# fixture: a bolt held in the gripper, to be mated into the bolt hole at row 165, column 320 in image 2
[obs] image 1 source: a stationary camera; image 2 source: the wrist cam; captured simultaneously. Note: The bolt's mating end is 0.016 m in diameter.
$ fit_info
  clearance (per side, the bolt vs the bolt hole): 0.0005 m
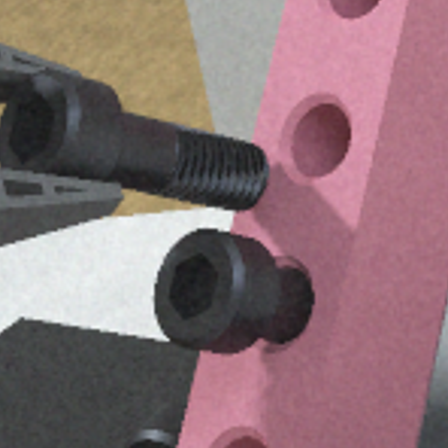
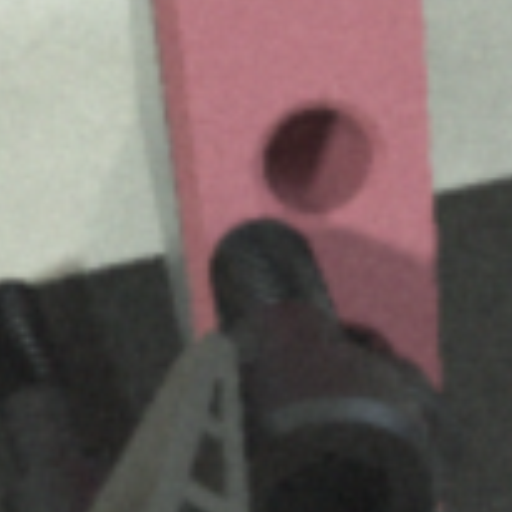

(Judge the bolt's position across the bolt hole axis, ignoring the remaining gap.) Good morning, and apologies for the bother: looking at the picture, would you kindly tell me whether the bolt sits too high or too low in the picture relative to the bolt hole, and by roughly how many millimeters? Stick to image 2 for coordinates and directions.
Too low, by 12.3 mm
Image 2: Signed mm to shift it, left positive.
-10.6 mm
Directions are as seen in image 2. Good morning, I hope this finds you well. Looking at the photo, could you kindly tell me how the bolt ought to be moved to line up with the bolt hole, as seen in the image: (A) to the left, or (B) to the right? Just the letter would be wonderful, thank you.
B
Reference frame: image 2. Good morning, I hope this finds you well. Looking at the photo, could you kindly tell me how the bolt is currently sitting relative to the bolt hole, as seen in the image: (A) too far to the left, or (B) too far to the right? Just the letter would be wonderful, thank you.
A
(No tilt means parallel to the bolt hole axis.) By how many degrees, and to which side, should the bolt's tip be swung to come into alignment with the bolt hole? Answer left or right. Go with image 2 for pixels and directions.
4.1 degrees, left
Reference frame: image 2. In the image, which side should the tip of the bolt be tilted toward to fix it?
Left
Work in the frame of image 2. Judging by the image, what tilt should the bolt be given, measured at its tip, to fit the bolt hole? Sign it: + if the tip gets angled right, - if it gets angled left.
-4.1°
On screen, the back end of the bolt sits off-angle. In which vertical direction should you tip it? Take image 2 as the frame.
Up
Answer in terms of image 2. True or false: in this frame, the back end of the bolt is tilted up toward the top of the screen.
False
